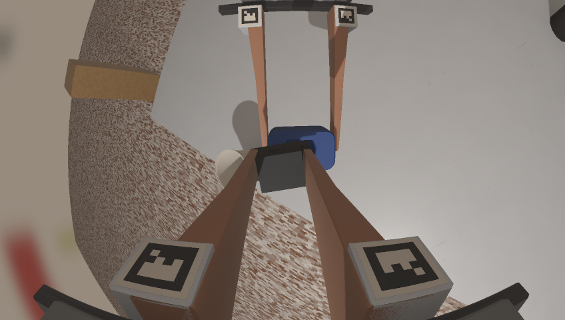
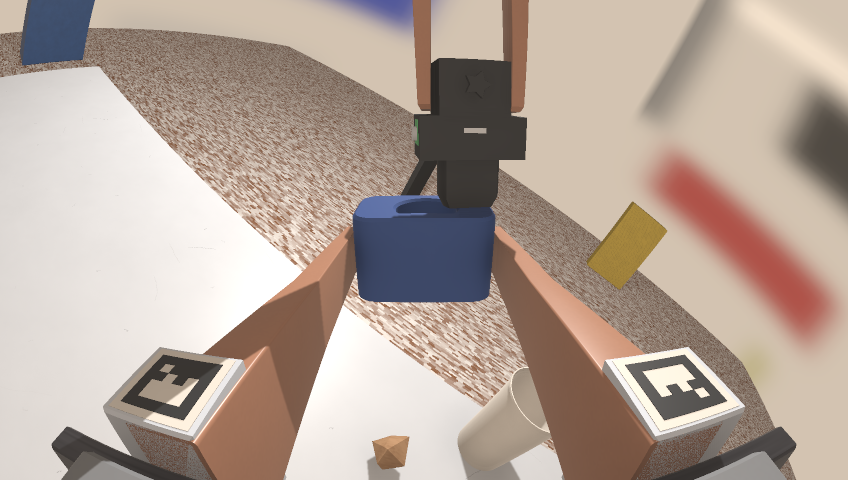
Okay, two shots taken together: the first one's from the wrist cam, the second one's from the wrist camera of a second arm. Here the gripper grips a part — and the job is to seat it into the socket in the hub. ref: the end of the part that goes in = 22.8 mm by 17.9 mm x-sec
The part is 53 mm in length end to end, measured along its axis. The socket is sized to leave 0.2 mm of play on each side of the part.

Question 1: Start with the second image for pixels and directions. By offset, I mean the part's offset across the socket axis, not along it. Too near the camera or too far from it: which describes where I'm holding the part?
Too far from it.
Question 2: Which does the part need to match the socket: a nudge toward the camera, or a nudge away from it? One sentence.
It needs a nudge toward the camera.
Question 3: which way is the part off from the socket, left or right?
right
